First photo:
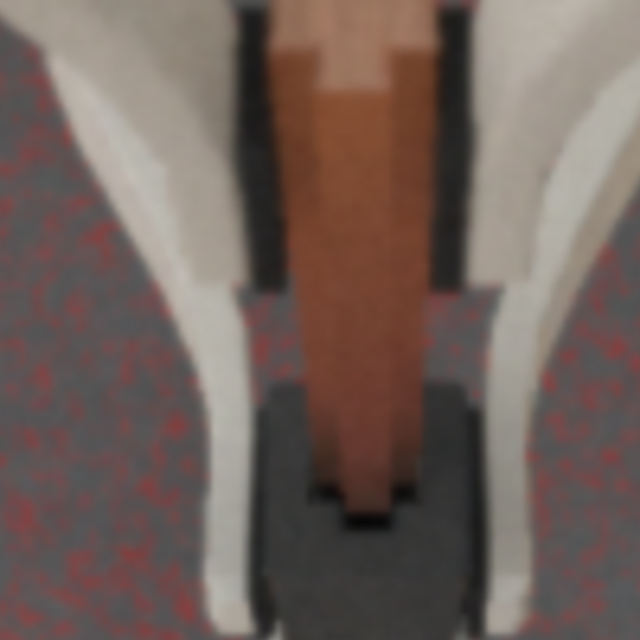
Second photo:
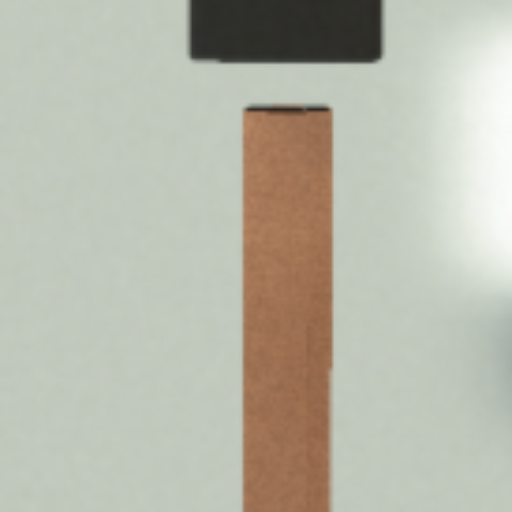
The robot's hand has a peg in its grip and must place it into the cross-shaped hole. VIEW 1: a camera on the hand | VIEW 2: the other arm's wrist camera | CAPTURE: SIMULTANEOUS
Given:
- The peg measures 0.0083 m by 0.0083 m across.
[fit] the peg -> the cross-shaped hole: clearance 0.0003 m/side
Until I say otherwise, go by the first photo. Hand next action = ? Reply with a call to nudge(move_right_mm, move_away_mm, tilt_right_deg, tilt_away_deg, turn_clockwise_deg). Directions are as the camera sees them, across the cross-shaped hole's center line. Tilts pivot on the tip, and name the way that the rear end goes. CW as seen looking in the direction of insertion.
nudge(-0.1, 0.1, 0, 0, 0)
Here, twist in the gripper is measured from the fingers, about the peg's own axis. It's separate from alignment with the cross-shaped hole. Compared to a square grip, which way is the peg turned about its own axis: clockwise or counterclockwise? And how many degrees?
0.0 deg
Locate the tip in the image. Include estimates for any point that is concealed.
(368, 464)
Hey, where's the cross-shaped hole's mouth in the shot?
(367, 476)
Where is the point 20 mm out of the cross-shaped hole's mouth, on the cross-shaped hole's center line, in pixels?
(365, 402)
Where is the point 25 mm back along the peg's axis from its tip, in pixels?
(364, 363)
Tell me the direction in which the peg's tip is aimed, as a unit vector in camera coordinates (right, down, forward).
[0.02, 0.37, 0.93]
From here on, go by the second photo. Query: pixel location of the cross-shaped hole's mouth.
(286, 61)
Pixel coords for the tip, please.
(287, 105)
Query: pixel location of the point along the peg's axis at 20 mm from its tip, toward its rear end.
(287, 314)
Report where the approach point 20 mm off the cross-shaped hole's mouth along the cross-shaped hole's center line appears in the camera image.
(286, 272)
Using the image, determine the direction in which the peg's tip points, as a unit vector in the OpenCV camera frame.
[0.00, -1.00, 0.08]
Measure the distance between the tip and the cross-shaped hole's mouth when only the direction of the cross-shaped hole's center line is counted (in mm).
4.2
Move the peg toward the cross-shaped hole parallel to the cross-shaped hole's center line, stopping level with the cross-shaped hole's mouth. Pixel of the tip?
(287, 61)
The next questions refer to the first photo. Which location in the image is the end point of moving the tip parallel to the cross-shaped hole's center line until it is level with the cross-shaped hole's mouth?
(368, 478)
